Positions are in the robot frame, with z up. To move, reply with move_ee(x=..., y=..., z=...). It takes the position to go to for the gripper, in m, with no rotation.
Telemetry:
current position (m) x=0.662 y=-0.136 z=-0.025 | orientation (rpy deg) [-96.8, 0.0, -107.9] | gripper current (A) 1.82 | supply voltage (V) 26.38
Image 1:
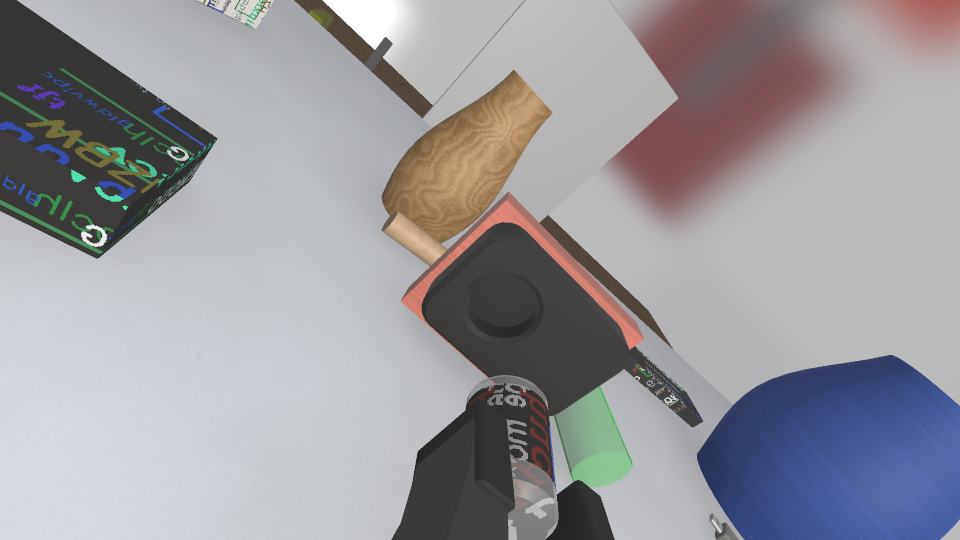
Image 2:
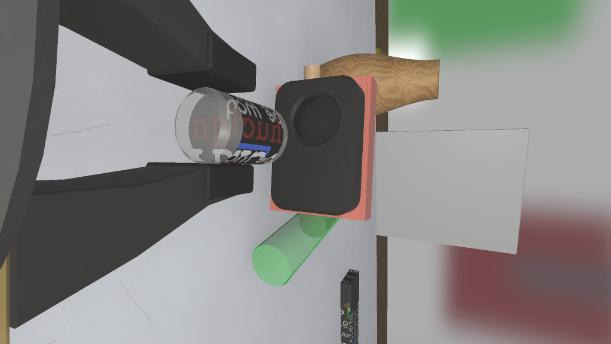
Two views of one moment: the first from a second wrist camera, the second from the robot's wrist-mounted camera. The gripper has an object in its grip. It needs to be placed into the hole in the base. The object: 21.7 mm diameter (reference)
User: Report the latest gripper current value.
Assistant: 1.82 A
